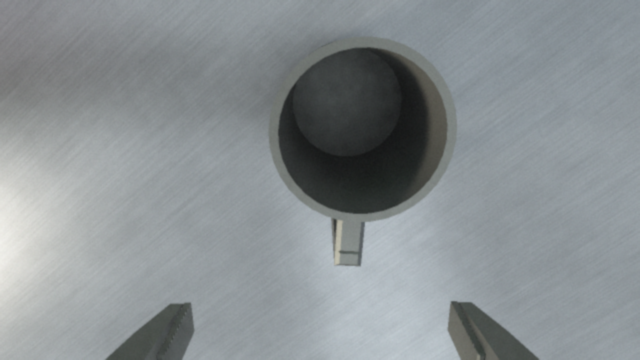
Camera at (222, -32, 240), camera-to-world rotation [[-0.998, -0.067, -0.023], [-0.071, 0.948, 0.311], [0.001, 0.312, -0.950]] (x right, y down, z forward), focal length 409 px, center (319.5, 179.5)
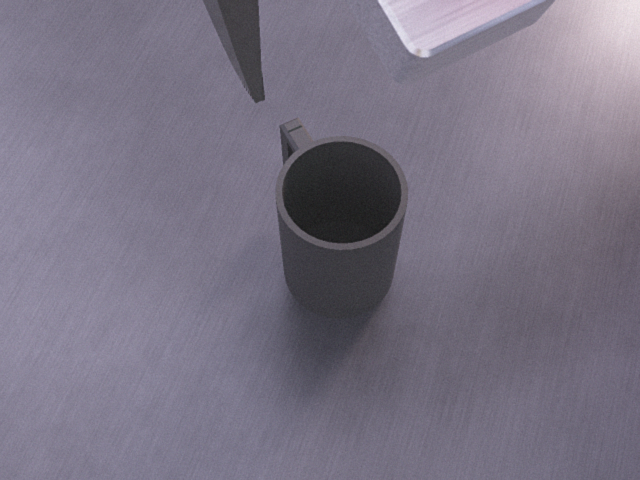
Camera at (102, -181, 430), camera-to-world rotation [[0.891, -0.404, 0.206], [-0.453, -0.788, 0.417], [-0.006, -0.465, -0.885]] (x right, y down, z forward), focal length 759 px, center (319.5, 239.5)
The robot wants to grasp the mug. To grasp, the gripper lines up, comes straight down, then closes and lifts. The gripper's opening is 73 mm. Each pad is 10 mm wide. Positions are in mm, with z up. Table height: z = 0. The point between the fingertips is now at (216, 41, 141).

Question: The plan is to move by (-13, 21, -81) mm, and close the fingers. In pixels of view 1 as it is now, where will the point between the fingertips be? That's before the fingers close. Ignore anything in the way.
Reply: (344, 249)

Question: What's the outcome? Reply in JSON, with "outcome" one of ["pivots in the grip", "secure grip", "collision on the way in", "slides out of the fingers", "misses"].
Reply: {"outcome": "secure grip"}
